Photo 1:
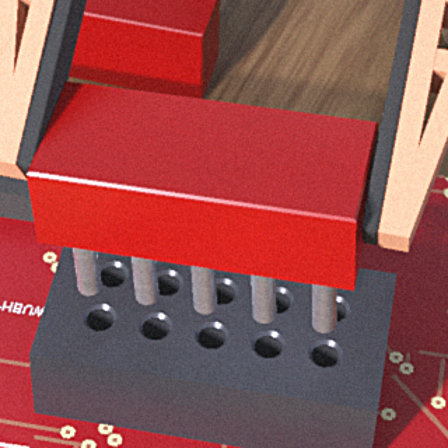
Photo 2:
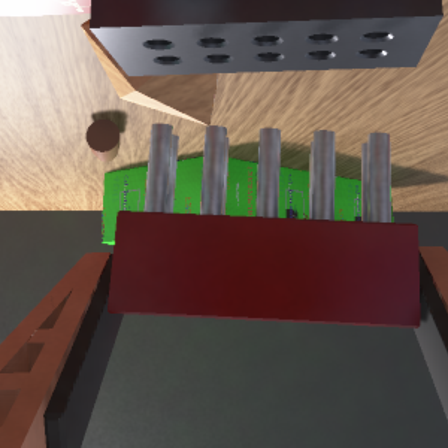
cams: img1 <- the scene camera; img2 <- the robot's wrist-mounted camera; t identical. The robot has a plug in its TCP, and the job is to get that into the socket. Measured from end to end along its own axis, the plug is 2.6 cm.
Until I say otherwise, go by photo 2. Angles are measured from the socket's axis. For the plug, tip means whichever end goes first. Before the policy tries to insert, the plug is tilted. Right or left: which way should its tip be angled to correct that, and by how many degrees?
Left, 4 degrees
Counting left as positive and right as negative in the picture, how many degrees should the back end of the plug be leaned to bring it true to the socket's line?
-4°
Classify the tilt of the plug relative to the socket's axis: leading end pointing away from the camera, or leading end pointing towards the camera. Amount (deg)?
0 degrees
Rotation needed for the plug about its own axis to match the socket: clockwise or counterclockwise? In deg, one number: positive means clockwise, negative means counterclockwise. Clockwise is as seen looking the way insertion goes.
-3
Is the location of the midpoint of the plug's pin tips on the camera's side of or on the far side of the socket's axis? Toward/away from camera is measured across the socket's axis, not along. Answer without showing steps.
Far side
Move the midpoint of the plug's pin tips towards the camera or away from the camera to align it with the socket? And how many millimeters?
Towards, 4.5 mm
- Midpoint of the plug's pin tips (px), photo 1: [212, 282]
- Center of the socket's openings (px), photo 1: [216, 313]
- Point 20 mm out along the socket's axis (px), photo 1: [220, 220]
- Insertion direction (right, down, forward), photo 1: [-0.01, 0.70, 0.71]
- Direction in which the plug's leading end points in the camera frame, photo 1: [0.05, 0.71, 0.70]
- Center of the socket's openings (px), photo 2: [267, 49]
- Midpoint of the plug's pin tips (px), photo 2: [270, 135]
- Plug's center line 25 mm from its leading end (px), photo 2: [263, 309]
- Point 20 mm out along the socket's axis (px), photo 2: [271, 181]
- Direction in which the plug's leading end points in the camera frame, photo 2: [0.05, -0.95, 0.31]
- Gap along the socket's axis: 12.3 mm
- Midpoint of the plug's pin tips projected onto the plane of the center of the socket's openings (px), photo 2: [268, 58]
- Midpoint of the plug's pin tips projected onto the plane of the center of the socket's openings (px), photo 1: [210, 338]
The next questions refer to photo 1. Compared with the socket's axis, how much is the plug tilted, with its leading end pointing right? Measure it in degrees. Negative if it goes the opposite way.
3
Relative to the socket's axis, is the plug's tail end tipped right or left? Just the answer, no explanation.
Left
